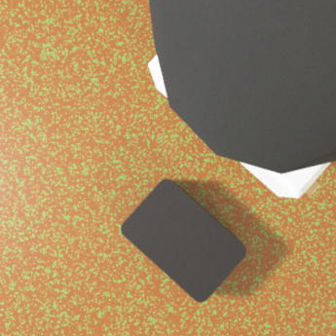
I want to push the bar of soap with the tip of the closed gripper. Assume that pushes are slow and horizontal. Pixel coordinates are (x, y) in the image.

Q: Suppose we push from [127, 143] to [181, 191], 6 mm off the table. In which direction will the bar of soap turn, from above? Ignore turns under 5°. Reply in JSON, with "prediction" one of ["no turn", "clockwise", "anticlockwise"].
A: {"prediction": "clockwise"}
